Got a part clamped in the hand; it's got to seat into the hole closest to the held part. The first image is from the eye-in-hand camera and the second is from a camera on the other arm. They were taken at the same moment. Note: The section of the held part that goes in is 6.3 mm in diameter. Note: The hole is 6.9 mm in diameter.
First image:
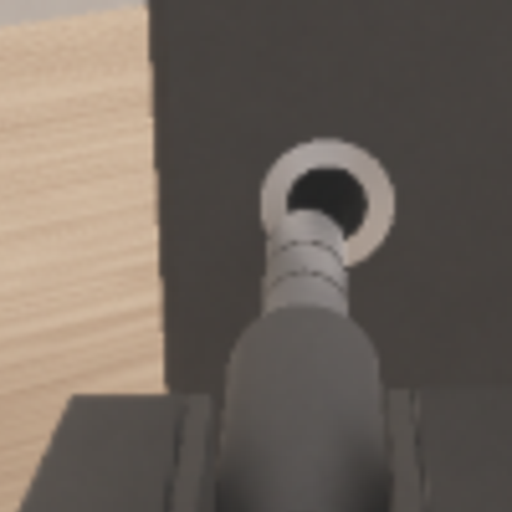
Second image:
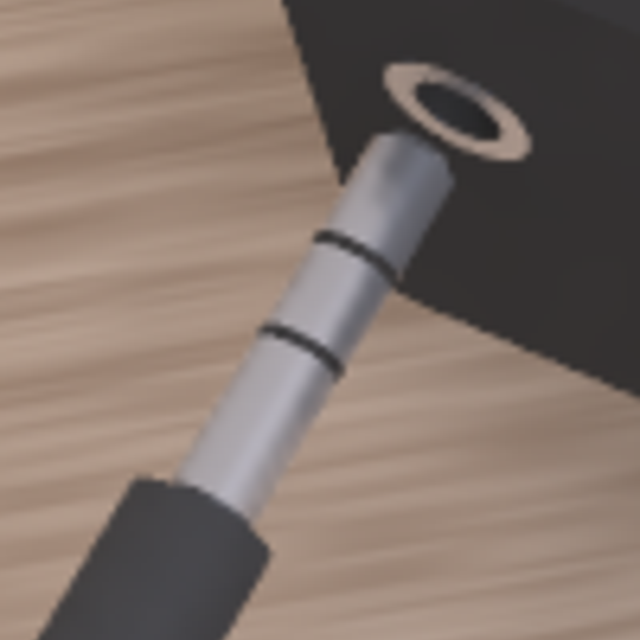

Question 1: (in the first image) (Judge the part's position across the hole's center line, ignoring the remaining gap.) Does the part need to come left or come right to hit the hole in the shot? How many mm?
Right, 1.8 mm

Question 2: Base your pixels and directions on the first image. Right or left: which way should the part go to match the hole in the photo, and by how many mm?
Right, 1.8 mm

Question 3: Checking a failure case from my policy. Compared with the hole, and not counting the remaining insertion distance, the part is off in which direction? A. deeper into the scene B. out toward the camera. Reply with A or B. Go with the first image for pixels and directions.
A
